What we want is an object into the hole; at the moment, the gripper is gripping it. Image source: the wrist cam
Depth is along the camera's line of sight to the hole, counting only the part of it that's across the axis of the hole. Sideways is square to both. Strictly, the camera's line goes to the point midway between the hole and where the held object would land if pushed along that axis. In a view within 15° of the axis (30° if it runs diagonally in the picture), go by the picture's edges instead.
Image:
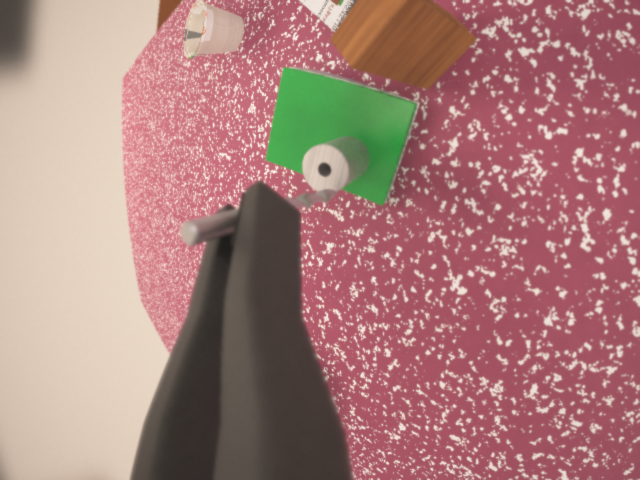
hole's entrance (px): (324, 169)
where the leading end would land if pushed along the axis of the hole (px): (335, 191)
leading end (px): (331, 194)
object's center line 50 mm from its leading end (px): (241, 219)

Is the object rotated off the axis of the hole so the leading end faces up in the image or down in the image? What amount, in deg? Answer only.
down, 9°
